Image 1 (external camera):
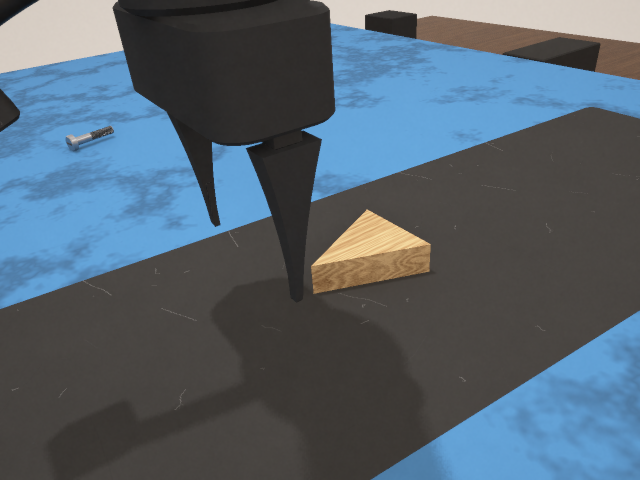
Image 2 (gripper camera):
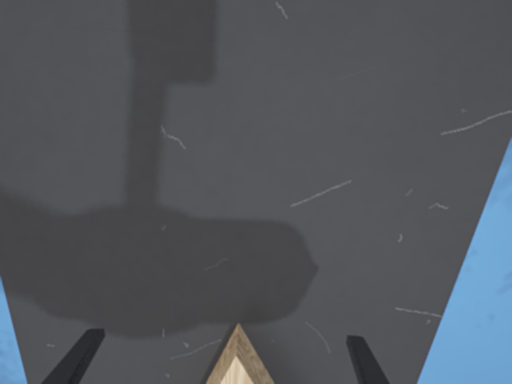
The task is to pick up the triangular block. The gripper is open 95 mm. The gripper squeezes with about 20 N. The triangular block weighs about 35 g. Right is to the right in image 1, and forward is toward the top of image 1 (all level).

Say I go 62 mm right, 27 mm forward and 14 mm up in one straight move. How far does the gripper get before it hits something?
All the way
